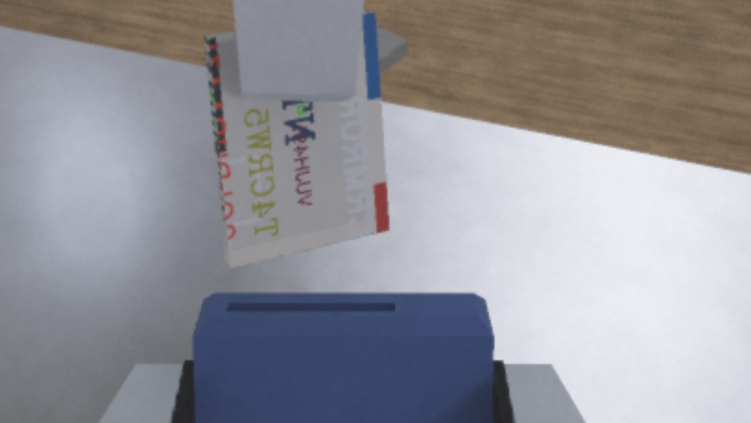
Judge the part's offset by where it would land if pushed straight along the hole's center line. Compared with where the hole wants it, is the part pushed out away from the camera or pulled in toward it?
Pulled in
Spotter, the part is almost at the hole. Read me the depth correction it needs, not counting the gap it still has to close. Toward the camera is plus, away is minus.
-5.8 mm
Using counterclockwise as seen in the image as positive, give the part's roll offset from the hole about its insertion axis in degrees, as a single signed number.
25
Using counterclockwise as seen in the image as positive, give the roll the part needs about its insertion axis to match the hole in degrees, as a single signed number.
-25
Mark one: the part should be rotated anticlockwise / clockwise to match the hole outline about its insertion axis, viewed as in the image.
clockwise
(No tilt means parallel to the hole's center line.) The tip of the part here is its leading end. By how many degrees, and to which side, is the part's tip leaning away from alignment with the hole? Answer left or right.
4 degrees, right
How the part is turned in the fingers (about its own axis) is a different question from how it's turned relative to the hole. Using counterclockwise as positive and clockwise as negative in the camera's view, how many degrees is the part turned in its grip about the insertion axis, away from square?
+25°
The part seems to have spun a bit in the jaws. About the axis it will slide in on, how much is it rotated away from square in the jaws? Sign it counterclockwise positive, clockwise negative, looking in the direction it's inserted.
25°
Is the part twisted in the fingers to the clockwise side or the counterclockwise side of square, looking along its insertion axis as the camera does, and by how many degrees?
the counterclockwise side, 25 degrees
